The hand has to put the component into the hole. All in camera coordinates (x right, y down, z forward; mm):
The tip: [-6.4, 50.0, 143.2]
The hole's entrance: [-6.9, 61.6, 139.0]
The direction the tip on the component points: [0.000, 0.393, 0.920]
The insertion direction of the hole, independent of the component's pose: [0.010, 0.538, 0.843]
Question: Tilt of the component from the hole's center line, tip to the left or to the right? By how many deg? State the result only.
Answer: 1° left

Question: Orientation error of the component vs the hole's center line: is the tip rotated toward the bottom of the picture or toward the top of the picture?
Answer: Up

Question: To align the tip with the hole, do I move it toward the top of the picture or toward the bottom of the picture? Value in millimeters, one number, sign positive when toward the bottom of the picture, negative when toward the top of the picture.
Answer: +12
